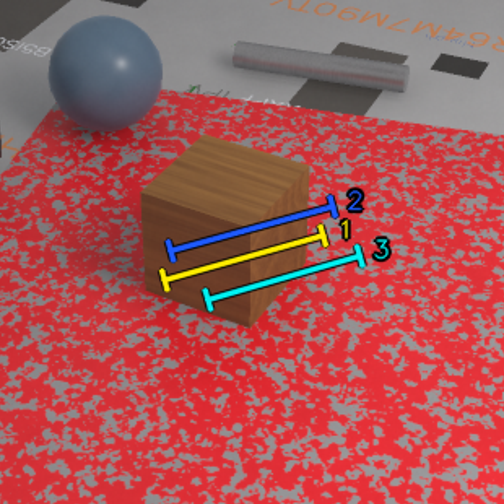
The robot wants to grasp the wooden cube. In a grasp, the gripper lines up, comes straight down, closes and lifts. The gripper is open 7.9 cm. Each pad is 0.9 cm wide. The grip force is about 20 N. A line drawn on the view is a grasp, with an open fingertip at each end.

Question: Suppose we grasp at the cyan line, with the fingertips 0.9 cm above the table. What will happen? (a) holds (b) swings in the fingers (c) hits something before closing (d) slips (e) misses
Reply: c
